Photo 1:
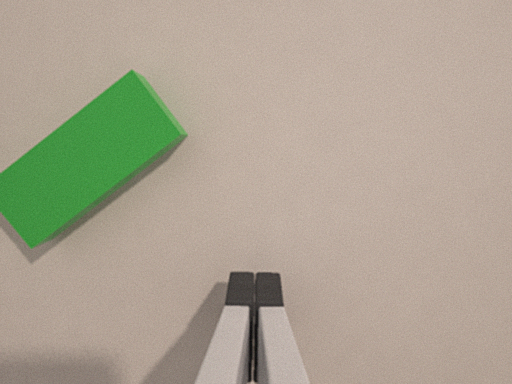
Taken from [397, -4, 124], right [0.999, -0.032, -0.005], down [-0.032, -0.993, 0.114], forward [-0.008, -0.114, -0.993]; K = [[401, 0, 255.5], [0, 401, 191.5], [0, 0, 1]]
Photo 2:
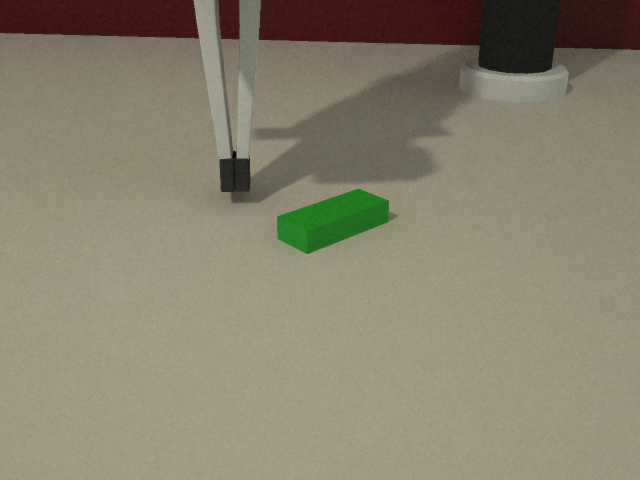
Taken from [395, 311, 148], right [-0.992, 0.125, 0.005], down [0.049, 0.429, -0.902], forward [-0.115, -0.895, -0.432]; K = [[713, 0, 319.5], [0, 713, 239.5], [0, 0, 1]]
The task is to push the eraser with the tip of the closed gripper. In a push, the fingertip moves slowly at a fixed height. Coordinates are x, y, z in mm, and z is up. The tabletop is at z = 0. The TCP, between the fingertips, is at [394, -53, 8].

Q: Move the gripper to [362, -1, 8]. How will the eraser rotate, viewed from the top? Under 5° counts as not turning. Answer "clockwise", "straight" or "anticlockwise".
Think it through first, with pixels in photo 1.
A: The push goes from [254, 308] to [135, 137].
In photo 1, it goes mostly up.
The center of mass is at [89, 160].
The push's line passes right of the center of mass.
Pushing up, right of the center of mass, turns it counterclockwise.
Answer: anticlockwise

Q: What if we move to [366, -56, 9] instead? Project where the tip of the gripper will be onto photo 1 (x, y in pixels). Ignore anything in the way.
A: [161, 320]

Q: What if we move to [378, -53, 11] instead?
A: [197, 315]
